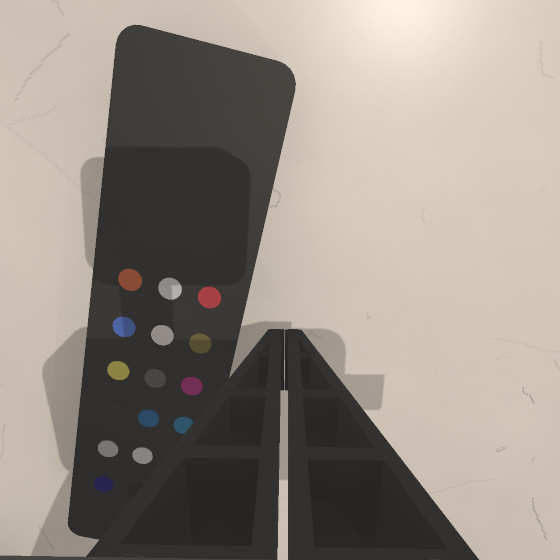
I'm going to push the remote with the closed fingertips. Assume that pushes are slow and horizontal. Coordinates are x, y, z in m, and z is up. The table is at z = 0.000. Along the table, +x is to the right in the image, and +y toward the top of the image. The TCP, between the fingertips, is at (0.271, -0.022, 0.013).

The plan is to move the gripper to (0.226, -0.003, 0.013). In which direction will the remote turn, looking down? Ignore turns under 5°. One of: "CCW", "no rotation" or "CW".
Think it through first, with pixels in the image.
The push goes from (284, 336) to (140, 279).
In the image, it goes mostly left.
The center of mass is at (167, 332). Projected to the push's height, it's at (165, 337).
The push's line passes above the center of mass.
Pushing left, above the center of mass, turns it counterclockwise.
Answer: CCW
